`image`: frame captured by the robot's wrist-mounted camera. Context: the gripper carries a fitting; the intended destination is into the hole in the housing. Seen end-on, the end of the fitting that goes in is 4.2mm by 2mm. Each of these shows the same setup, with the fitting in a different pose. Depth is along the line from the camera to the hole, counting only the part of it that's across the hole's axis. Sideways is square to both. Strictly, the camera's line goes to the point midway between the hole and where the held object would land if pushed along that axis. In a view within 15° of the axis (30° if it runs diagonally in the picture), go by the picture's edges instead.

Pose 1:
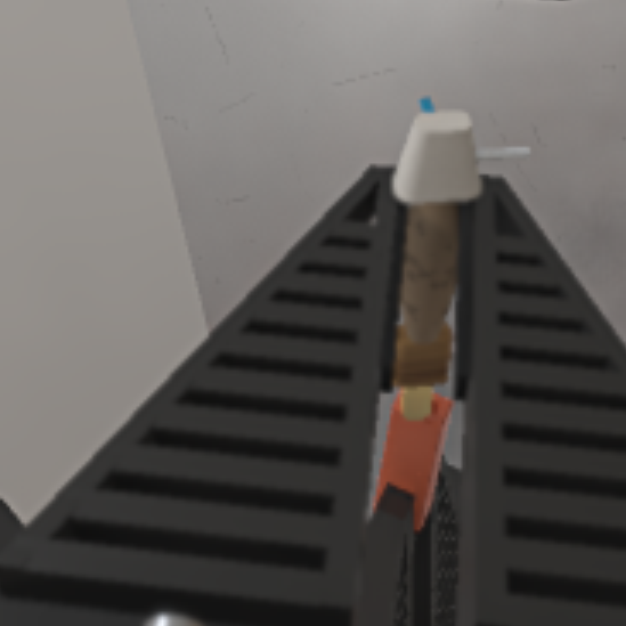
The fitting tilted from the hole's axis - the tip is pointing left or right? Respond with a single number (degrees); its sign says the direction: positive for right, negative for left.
4

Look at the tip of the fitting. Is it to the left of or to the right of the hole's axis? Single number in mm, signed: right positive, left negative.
-1

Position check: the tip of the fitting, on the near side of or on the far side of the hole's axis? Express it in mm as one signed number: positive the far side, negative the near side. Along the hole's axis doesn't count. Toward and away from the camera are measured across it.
-4

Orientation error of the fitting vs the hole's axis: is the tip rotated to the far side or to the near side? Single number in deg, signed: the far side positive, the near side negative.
8

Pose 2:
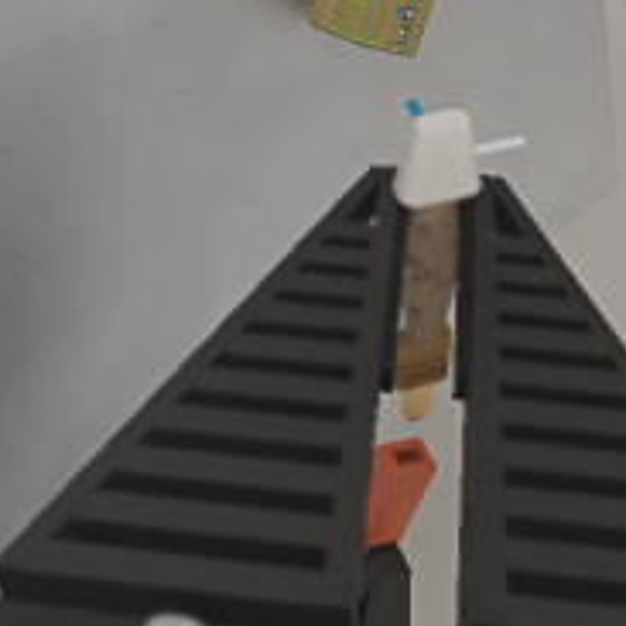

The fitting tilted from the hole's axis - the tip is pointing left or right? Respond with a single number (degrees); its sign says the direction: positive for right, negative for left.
12

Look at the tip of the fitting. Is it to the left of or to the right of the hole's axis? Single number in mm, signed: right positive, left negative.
-1

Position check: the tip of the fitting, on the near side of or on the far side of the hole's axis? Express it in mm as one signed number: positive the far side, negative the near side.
1

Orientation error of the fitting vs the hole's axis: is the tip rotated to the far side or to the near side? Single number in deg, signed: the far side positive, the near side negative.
15

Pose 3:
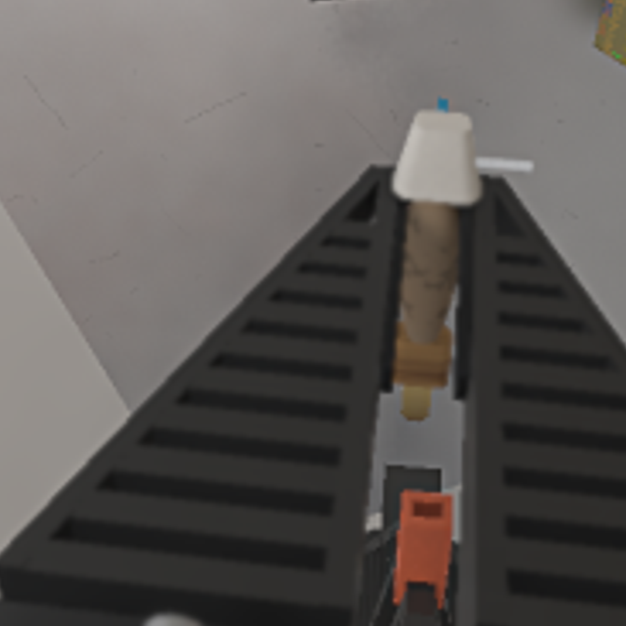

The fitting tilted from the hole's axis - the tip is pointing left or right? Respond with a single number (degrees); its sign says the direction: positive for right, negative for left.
0

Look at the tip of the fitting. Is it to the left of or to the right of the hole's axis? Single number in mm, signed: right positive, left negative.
-4

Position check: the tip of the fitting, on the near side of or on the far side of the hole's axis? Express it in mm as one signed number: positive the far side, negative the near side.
2

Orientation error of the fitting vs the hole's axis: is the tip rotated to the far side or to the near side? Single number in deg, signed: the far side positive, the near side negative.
0

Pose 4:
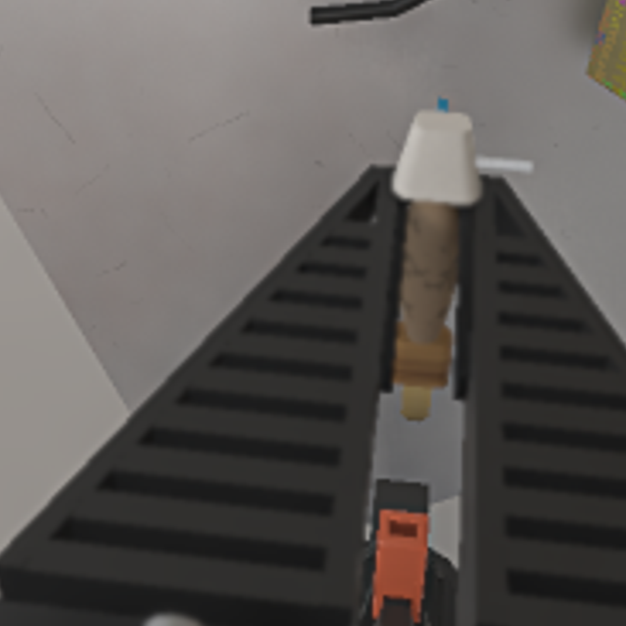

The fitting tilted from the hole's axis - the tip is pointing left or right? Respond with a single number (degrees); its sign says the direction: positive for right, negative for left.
0

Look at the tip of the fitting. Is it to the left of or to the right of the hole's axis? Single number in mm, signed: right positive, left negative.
0

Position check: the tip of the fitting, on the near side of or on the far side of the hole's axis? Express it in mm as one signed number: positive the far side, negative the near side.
0

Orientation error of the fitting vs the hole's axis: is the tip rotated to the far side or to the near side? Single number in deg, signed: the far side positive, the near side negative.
0

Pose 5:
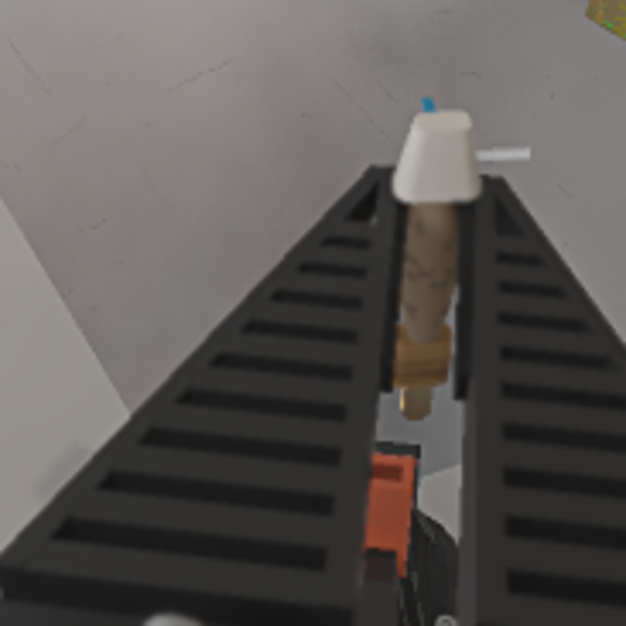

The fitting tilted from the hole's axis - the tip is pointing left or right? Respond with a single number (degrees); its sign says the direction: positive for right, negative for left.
0

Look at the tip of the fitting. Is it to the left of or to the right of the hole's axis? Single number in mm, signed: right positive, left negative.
3

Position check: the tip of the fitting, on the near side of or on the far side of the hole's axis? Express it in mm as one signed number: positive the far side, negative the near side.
3

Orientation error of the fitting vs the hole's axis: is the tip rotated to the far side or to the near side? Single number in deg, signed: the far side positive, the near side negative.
0
